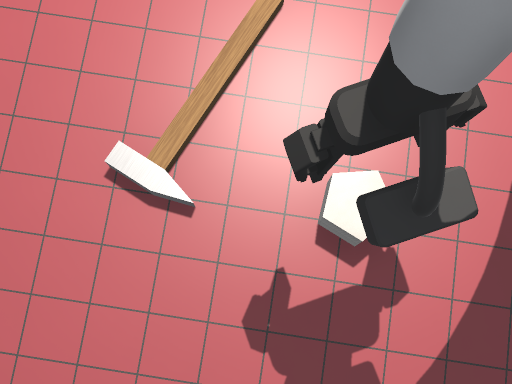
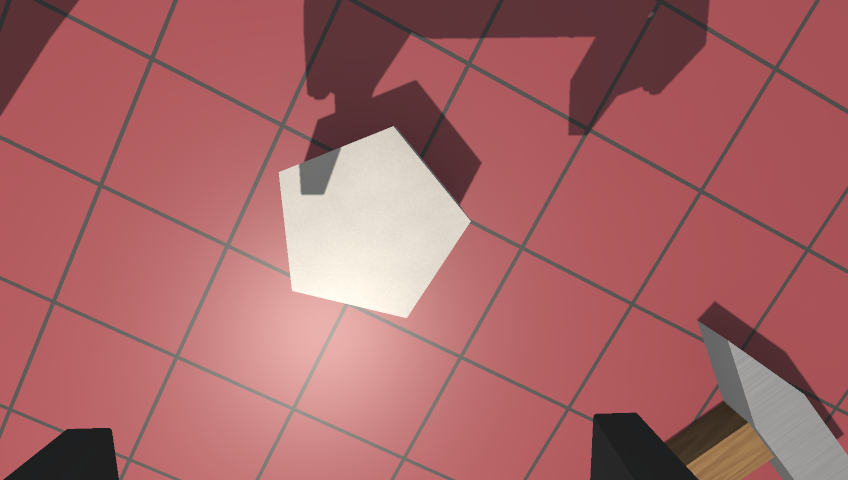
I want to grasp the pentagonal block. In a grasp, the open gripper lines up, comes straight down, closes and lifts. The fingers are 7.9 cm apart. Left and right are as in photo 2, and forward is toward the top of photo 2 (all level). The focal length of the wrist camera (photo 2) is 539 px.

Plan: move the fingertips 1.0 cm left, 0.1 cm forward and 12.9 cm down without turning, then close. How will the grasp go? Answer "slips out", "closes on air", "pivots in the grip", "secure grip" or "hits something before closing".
secure grip

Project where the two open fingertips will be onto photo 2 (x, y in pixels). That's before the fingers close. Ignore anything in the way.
[263, 274] and [460, 270]
